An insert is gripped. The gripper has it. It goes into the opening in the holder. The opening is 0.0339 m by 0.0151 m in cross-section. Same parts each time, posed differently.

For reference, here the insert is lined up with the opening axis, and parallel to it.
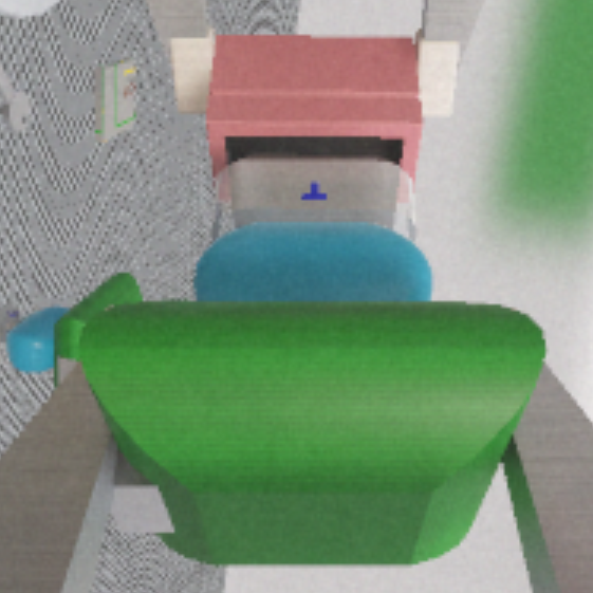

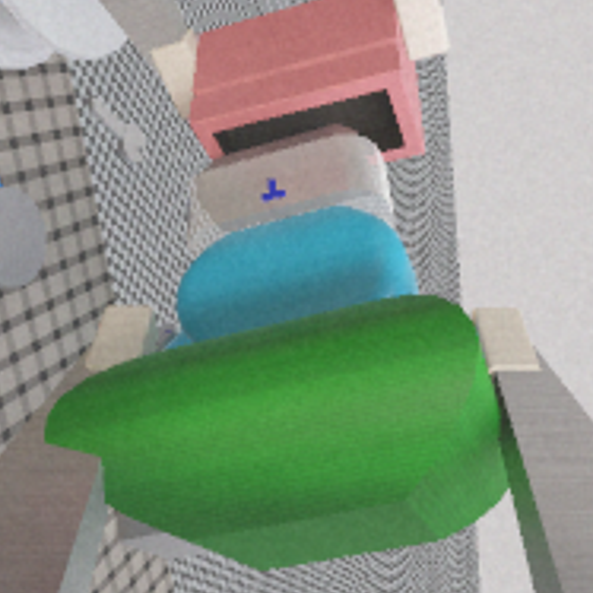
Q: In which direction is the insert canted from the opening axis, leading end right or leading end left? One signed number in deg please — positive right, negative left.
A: -5
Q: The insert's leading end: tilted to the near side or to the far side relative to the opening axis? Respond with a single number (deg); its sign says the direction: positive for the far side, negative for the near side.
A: -5
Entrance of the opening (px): (310, 140)

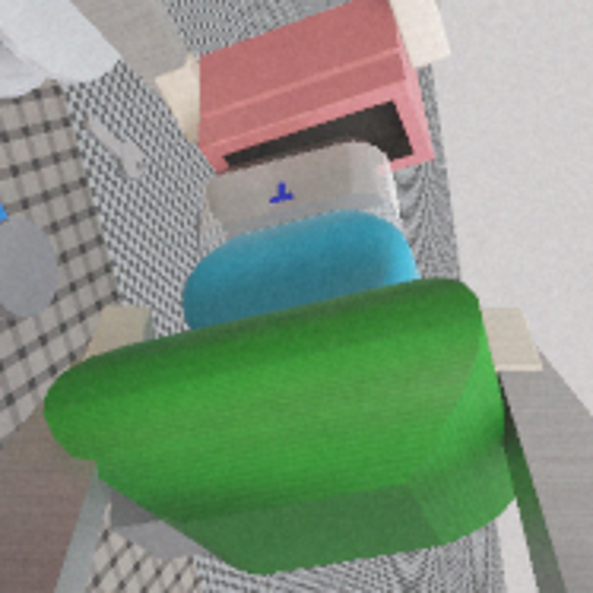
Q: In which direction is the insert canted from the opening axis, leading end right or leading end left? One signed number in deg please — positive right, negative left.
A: 0
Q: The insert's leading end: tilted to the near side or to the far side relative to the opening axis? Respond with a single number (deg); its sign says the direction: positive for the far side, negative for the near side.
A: 0
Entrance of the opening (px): (319, 155)

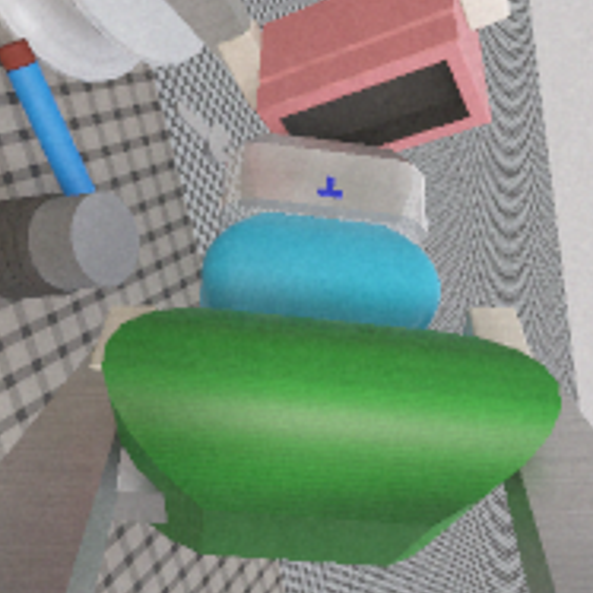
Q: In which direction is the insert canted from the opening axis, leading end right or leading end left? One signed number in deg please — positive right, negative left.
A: +2
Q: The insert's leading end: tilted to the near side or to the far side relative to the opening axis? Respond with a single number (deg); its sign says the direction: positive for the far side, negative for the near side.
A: -5
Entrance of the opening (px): (374, 117)

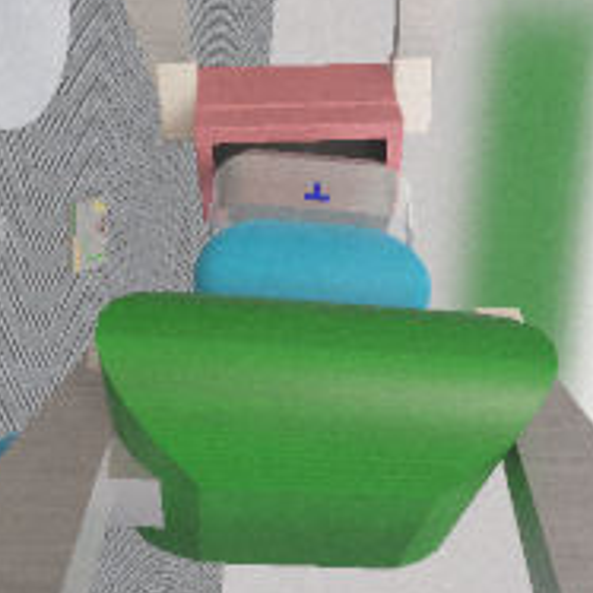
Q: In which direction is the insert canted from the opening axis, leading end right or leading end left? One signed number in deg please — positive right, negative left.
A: +5
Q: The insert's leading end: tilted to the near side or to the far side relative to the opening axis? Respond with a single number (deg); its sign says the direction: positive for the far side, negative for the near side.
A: -12
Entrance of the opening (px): (300, 174)

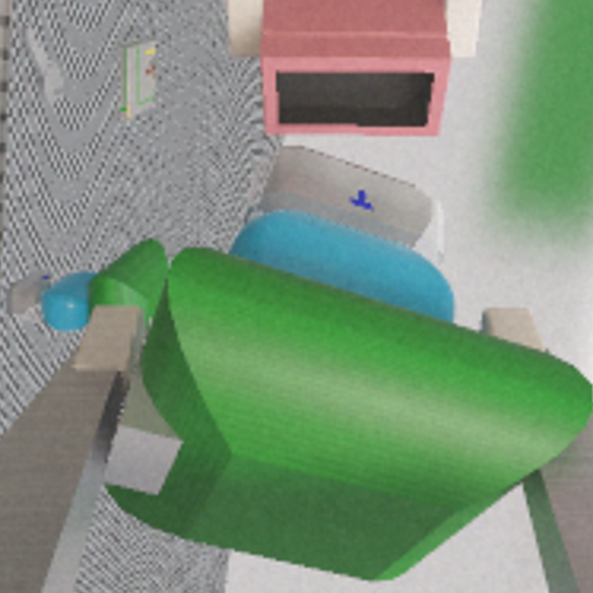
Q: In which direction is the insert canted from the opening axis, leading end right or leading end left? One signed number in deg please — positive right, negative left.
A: +5
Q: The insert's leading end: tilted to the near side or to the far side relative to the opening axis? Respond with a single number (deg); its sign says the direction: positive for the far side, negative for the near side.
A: +4
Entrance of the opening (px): (354, 99)

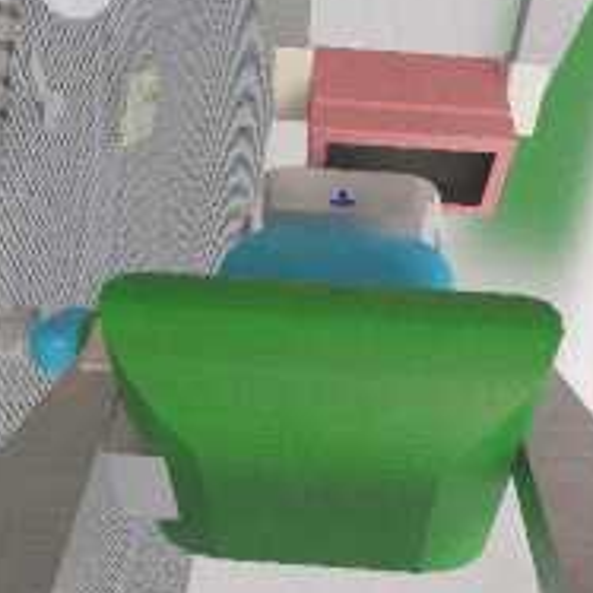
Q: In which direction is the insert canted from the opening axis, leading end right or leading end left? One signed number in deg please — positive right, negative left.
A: +3
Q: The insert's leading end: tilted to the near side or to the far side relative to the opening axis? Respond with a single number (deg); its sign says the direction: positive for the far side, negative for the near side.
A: +5
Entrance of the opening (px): (406, 175)

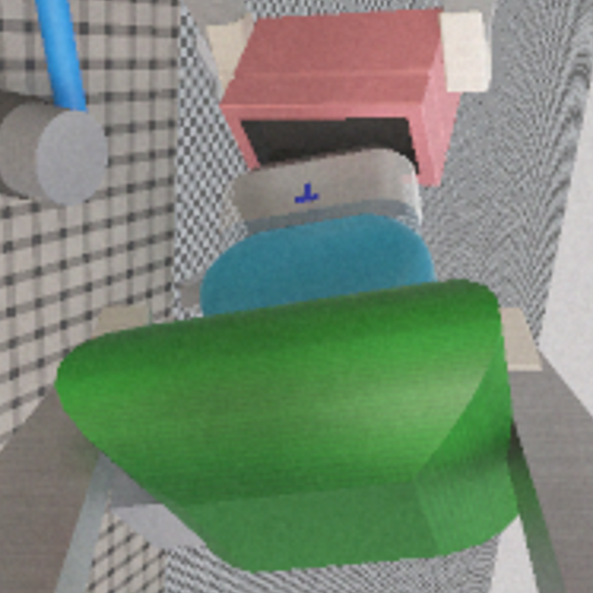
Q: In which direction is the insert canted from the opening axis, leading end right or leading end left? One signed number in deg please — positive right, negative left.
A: -13
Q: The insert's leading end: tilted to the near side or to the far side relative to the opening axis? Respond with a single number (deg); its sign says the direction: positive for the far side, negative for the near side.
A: +8
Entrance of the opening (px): (329, 147)
